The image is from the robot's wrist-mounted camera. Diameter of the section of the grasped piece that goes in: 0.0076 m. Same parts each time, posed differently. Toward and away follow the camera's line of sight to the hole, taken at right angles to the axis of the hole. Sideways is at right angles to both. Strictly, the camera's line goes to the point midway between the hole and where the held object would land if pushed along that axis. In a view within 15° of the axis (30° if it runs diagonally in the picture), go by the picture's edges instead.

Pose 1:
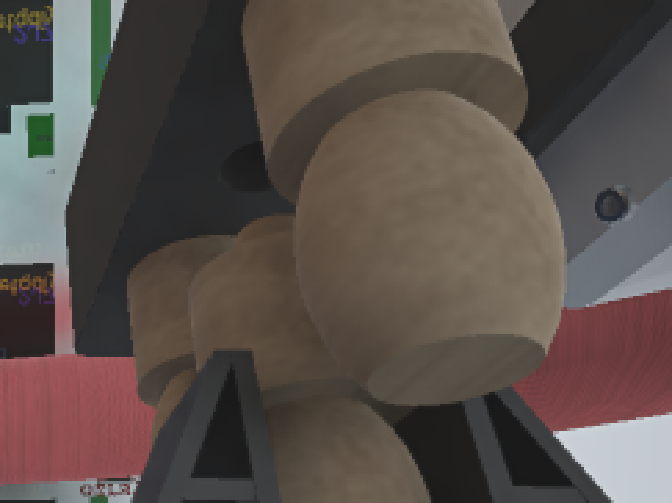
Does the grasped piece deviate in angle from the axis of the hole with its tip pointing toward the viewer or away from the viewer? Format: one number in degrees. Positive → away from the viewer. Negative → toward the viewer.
0

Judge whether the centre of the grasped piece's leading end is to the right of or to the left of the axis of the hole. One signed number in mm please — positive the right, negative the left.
0.0
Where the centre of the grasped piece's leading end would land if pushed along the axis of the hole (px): [260, 166]

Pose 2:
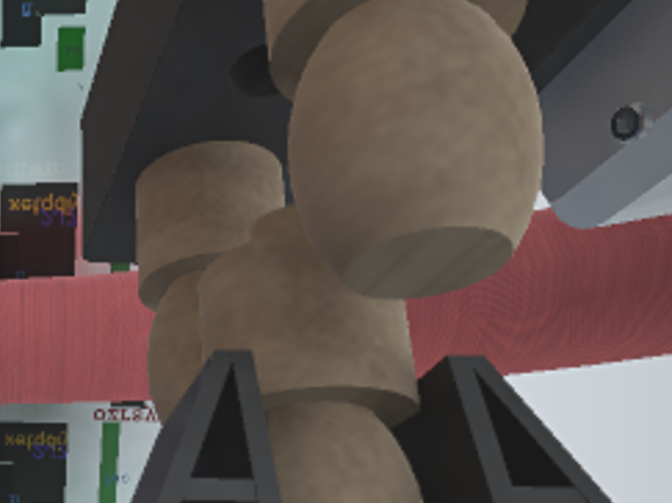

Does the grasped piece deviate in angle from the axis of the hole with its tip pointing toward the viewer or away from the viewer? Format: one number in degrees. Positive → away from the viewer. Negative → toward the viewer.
0

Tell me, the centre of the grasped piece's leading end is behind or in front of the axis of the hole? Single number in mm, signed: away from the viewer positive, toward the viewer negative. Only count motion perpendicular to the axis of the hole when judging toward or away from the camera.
0.4

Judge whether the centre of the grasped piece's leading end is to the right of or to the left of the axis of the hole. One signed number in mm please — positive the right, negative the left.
0.2
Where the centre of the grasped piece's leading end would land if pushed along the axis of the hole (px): [273, 71]

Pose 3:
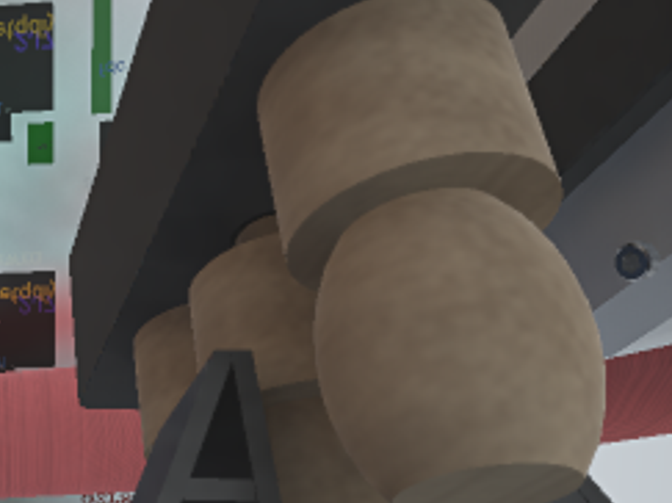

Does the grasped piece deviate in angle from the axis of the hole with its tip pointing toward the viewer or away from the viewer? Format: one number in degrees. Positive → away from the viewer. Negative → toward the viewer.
0

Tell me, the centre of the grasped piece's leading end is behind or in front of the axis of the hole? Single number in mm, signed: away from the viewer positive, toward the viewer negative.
-0.2

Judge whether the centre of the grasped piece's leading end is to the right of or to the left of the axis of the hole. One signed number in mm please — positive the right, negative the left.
0.1
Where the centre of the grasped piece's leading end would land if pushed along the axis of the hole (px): [274, 233]

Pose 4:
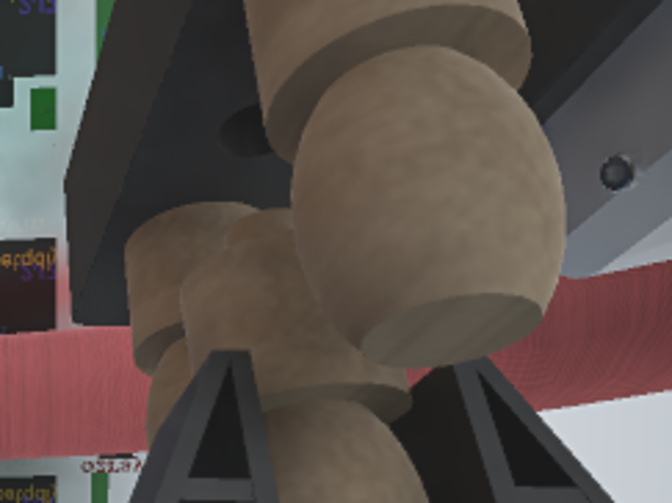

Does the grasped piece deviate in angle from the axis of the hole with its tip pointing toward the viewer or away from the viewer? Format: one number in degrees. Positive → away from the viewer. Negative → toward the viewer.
-3

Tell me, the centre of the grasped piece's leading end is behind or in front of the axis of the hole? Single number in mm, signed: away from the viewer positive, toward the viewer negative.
1.0

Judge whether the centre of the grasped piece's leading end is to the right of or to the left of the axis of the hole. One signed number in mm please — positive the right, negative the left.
-1.3
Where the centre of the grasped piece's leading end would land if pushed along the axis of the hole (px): [248, 139]

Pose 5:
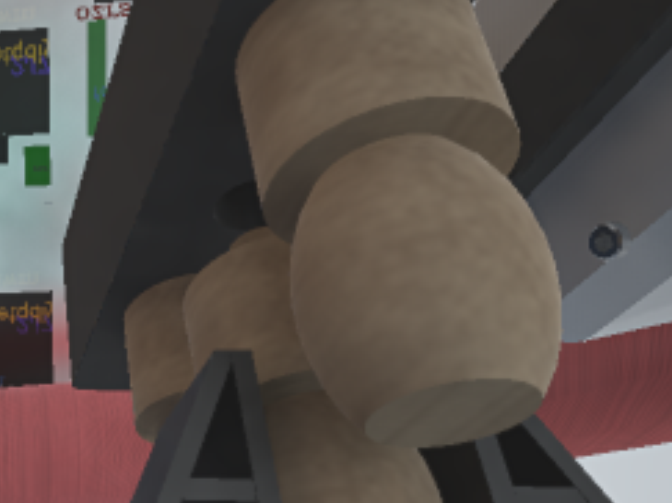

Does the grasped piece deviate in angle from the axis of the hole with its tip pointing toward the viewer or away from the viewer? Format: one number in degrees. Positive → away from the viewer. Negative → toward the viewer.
4

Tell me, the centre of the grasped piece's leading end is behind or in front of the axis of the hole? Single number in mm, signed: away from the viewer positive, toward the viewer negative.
0.2

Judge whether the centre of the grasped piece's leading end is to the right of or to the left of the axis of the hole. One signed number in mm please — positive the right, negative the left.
-0.1
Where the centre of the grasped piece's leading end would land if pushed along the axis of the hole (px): [255, 206]

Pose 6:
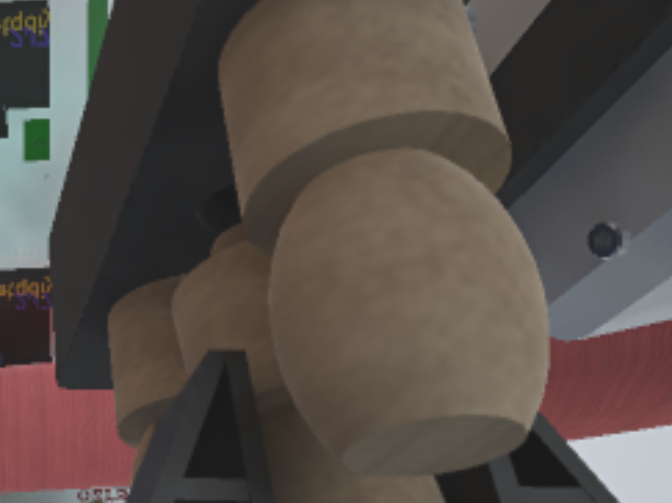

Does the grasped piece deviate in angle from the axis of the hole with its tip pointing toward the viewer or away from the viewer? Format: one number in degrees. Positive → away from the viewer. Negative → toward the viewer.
1

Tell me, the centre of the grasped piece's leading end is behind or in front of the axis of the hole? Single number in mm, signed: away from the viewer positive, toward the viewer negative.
1.7

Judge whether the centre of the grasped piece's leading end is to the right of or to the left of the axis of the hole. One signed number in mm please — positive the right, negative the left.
0.0
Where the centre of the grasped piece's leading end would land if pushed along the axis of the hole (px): [243, 217]

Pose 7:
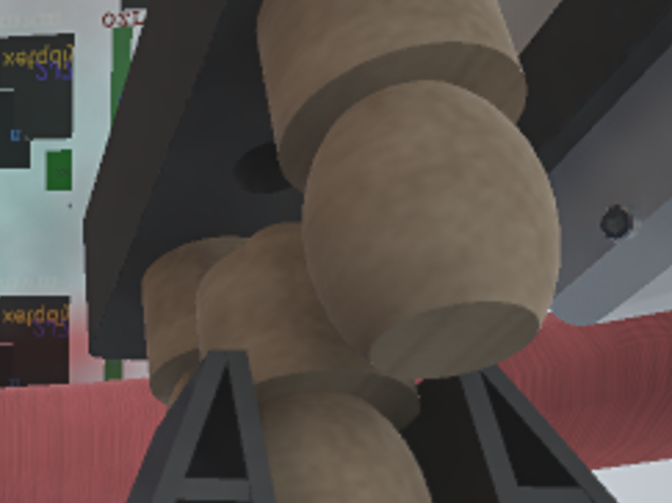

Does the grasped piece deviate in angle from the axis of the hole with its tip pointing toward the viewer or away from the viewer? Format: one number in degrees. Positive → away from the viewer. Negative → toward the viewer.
3

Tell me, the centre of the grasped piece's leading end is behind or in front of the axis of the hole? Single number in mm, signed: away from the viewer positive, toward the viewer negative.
-1.6

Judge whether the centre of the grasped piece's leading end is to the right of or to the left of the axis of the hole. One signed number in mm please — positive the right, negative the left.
-0.4
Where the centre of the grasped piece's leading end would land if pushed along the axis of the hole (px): [267, 159]

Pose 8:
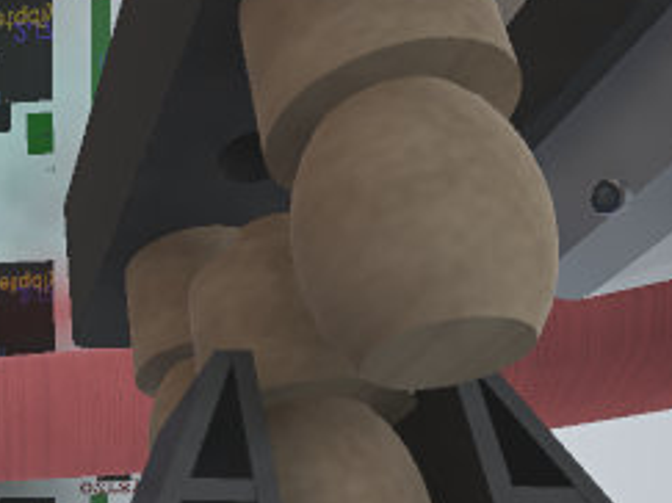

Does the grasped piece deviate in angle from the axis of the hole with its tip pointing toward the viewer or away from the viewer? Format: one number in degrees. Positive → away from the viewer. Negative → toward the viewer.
0

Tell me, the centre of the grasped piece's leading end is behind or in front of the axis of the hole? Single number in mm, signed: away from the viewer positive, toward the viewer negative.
0.0

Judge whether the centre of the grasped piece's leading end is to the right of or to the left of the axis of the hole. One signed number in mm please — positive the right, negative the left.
0.0
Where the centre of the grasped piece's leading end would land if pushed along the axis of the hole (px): [257, 156]
